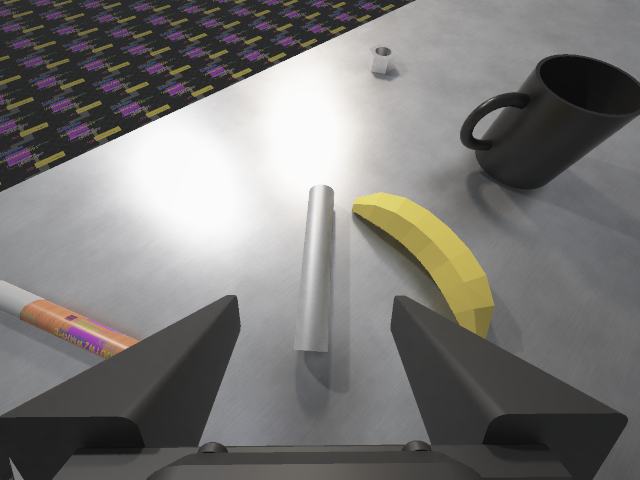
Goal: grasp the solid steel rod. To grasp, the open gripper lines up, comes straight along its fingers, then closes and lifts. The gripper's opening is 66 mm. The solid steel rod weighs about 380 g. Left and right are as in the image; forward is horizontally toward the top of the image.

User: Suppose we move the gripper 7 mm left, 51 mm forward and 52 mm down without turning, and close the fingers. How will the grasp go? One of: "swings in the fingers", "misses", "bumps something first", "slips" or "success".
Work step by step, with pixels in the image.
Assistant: Open fingertips: (261, 251) and (352, 251)
Their height above the table: 23 mm
Way in: clear.
The fingers overlap it by 7 mm from their tips.
They meet a corner or a slope.
That's too steep for friction to hold.
Answer: slips

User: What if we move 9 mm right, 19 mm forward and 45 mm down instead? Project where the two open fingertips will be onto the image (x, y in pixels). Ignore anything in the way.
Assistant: (279, 293) and (382, 293)

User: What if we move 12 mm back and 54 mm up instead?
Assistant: (153, 328) and (474, 328)

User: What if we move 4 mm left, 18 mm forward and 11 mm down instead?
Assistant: (243, 279) and (373, 280)

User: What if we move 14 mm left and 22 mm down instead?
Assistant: (224, 319) and (353, 319)

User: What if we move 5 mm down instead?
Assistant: (242, 314) and (389, 314)

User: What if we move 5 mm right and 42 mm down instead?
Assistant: (268, 324) and (380, 323)

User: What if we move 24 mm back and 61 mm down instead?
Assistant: (261, 368) and (368, 367)

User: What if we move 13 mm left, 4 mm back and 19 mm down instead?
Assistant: (222, 326) and (355, 326)
